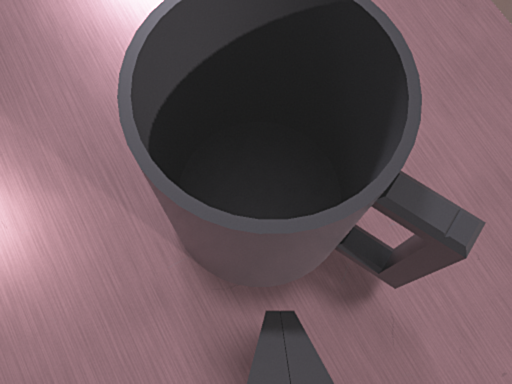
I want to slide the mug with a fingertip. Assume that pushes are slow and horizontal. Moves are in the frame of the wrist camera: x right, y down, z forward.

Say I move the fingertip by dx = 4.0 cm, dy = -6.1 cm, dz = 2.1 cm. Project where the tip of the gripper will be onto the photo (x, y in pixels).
[395, 129]

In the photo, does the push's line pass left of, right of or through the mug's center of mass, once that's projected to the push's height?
Right of it

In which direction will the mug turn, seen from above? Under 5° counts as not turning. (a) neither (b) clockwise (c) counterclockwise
c
